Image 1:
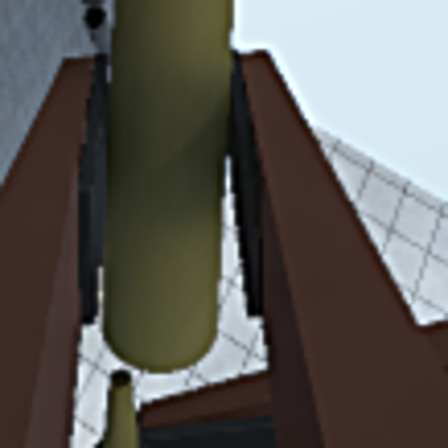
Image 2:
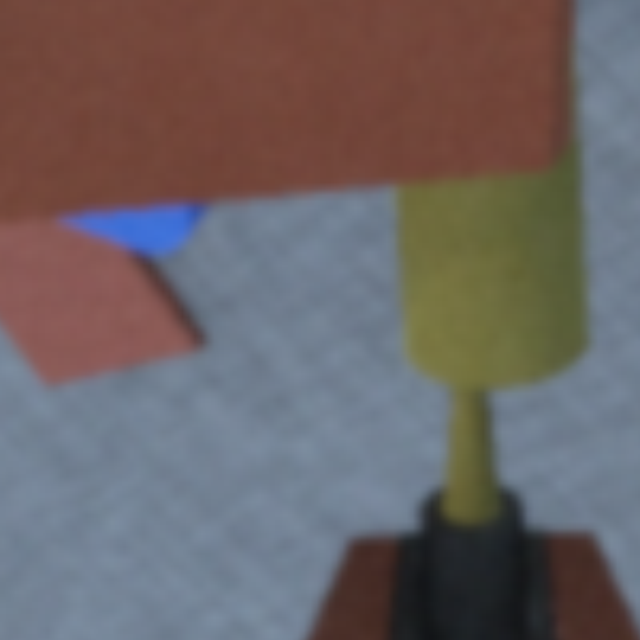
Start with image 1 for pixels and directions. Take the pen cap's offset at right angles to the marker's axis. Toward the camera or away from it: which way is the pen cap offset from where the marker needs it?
Away
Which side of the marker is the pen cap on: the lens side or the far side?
the far side
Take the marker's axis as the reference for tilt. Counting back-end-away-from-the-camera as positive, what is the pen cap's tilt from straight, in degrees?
-3 degrees
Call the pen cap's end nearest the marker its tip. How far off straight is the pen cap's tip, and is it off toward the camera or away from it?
3°, away from the camera
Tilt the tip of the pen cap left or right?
Right
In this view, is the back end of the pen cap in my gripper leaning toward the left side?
No
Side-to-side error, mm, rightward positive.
4.6 mm
